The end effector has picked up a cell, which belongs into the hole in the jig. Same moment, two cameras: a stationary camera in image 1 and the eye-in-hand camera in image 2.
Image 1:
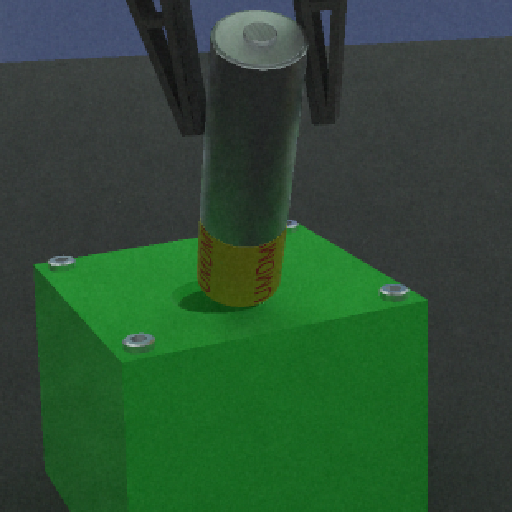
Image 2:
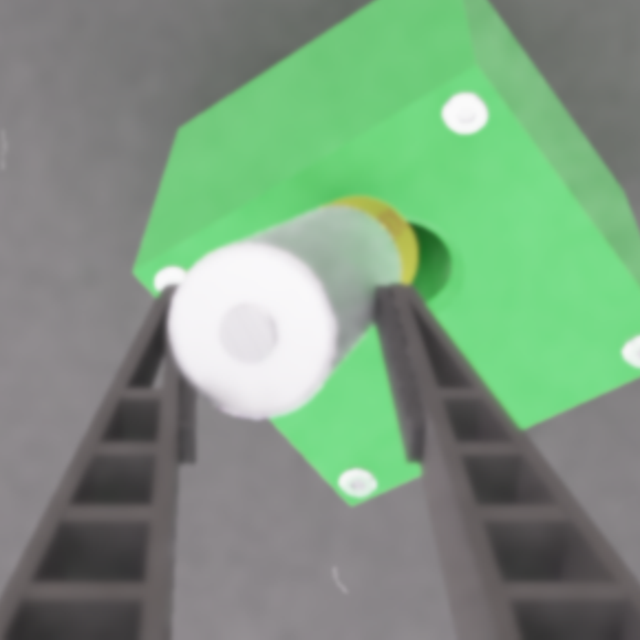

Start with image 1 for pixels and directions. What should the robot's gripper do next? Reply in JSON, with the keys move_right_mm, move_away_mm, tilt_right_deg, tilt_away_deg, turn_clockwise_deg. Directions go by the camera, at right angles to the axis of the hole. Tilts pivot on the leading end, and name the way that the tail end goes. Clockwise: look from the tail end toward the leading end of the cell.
{"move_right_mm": -4.1, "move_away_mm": 10.7, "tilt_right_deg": -4, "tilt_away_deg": 29, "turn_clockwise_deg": 0}
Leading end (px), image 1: (238,275)
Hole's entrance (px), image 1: (220,294)
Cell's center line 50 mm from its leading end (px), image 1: (254,99)
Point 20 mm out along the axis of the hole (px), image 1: (218,209)
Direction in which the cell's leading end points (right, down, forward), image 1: [-0.10, 0.78, 0.62]
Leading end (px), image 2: (360,252)
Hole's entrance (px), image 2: (398,271)
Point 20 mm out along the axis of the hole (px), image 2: (401,347)
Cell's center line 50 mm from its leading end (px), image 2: (285,306)
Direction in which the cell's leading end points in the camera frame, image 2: [0.30, 0.00, 0.95]
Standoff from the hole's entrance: 8.1 mm
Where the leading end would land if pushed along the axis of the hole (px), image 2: (361,224)
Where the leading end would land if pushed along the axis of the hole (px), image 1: (239,311)
